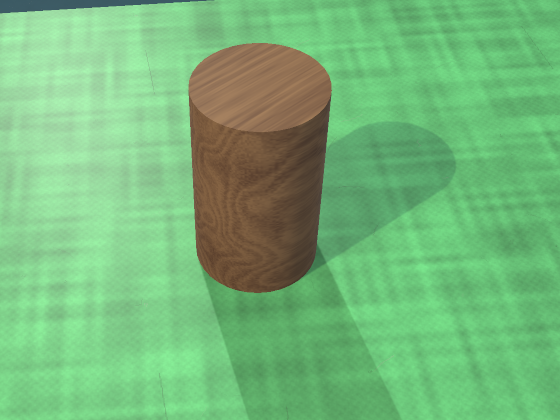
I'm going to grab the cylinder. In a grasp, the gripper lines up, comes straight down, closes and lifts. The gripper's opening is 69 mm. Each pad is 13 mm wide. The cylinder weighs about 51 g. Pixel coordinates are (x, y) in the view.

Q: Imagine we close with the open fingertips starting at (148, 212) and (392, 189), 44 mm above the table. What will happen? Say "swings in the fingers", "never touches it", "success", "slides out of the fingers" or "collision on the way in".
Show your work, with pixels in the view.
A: Way in: clear.
The fingers overlap it by 23 mm from their tips.
They meet a corner or a slope.
That's too steep for friction to hold.
Answer: slides out of the fingers
